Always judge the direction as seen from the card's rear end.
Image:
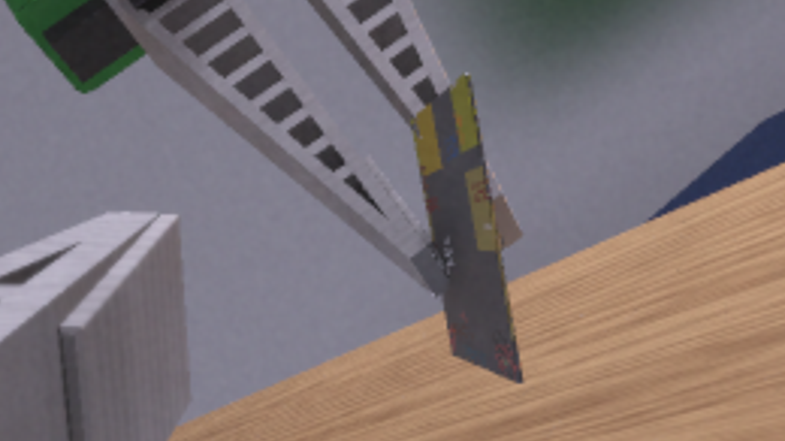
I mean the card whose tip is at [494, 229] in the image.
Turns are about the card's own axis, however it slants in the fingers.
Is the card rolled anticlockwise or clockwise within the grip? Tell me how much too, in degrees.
25.3° anticlockwise

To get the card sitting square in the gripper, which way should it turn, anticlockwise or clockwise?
clockwise
